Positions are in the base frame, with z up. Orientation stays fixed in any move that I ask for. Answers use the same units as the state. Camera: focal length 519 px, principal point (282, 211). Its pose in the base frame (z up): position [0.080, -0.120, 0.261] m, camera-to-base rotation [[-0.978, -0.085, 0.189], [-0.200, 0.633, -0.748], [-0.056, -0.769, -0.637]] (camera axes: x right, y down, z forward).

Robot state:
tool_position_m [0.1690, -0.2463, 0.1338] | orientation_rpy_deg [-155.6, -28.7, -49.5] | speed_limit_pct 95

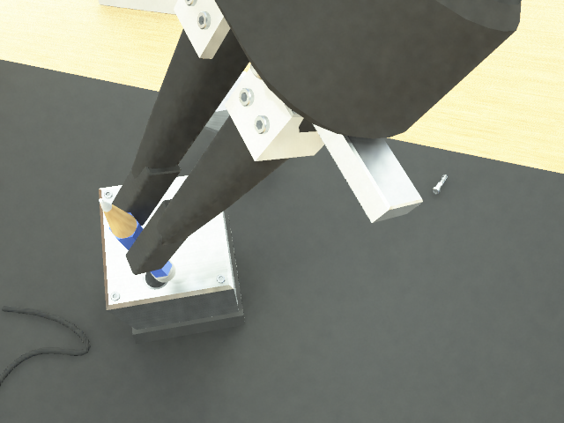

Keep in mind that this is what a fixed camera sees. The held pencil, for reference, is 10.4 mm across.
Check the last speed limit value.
95%
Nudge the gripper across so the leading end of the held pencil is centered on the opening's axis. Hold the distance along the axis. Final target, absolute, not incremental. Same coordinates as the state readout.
[0.1767, -0.2464, 0.1355]
